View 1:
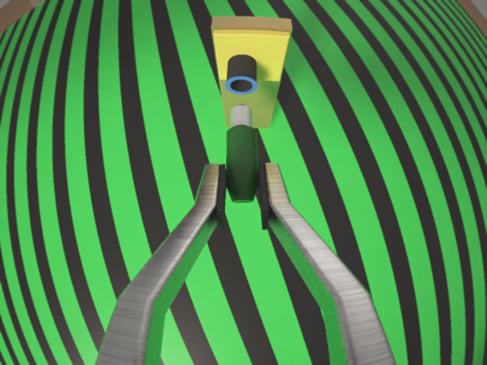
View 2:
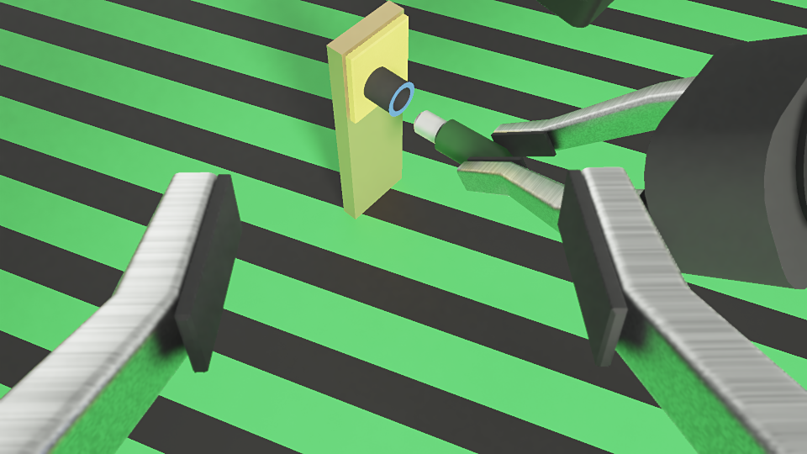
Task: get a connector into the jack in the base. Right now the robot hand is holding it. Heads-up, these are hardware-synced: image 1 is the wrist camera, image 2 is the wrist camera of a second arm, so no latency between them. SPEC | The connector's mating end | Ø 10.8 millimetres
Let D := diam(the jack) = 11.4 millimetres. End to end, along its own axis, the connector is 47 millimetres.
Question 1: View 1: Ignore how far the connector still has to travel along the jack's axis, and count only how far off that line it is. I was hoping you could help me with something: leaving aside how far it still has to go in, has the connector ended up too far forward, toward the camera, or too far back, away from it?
back
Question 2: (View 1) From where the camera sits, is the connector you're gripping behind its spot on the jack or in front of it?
Behind
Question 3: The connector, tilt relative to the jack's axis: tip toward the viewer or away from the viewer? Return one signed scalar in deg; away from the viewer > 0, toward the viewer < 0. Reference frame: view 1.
2
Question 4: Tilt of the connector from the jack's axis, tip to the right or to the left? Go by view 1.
left
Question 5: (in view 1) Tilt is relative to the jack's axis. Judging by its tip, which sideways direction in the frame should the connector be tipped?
Right
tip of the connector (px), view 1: (241, 108)
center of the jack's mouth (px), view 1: (241, 85)
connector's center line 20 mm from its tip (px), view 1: (241, 144)
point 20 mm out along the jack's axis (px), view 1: (239, 120)
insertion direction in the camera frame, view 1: [0.03, -0.98, 0.20]
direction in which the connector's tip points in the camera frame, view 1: [-0.01, -0.97, 0.23]
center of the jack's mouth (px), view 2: (401, 99)
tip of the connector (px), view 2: (419, 120)
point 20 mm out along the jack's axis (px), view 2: (437, 122)
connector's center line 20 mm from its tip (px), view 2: (456, 141)
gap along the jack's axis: 0.0097 m
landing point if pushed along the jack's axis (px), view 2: (402, 108)
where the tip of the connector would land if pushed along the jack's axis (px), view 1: (241, 92)
